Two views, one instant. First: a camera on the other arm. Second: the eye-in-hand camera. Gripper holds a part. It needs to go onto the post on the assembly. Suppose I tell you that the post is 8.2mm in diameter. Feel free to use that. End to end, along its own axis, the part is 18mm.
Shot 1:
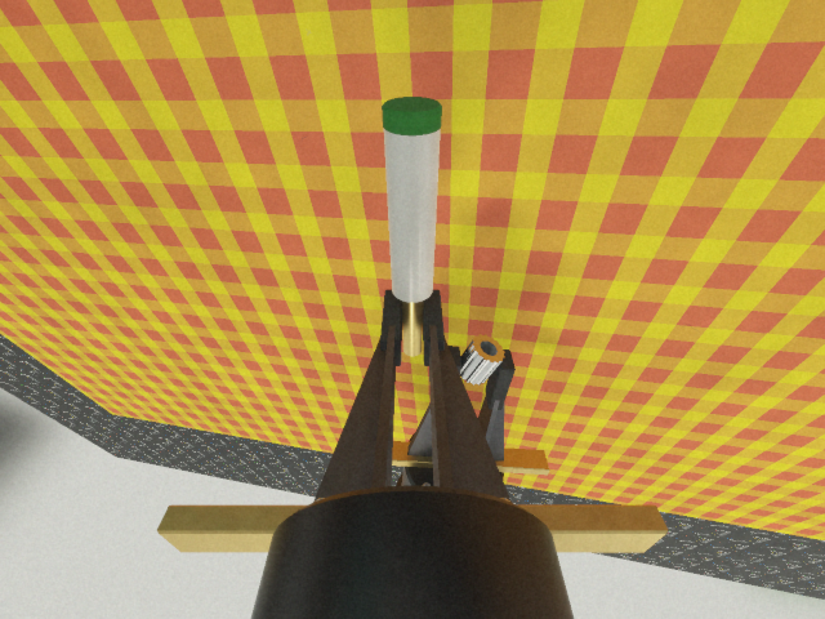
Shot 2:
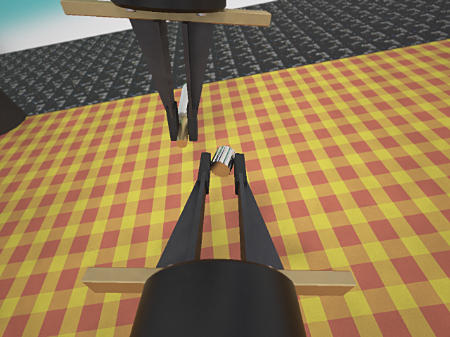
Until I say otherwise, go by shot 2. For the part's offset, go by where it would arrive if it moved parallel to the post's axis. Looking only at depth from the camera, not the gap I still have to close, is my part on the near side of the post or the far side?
It's on the far side.
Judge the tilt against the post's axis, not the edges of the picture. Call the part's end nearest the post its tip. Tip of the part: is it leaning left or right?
Right.
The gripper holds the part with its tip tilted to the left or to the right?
The tip is tilted to the right.
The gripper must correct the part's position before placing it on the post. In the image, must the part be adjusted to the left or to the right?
To the left
